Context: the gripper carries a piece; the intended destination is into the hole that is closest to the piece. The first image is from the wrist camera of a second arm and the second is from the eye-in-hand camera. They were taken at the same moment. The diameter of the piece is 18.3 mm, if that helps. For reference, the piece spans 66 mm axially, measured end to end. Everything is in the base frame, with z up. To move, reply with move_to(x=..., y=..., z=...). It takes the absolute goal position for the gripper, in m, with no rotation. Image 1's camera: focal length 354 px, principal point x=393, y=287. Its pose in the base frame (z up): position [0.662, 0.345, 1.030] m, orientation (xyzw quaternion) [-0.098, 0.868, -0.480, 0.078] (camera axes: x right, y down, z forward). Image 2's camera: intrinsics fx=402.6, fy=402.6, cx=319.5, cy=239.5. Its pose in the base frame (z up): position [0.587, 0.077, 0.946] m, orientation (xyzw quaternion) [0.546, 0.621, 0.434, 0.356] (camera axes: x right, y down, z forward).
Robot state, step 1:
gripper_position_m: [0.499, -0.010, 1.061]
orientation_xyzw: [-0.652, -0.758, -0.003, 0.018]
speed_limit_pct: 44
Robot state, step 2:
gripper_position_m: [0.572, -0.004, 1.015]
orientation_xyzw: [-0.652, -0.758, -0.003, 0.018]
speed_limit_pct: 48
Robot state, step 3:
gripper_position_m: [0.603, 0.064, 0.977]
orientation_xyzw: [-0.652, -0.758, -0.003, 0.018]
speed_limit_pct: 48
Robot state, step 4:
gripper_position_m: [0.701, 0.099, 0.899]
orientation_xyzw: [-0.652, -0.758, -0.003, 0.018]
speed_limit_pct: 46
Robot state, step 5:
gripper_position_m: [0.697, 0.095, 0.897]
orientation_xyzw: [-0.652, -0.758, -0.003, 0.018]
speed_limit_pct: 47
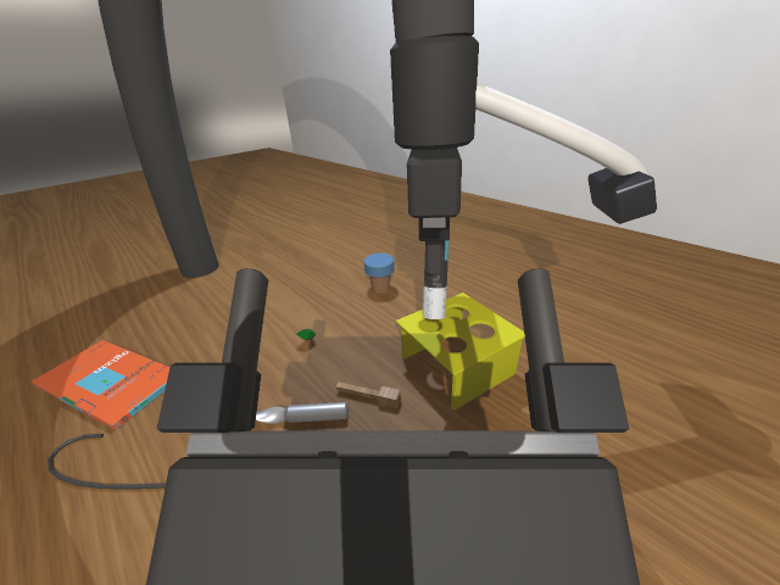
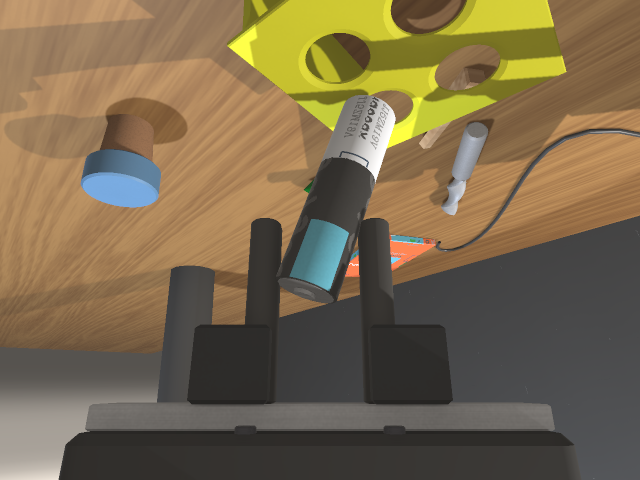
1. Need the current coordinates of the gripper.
[0.697, 0.095, 0.897]
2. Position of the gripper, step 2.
[0.572, -0.004, 1.015]
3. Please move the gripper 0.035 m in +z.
move_to(x=0.697, y=0.095, z=0.932)
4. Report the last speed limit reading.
47%
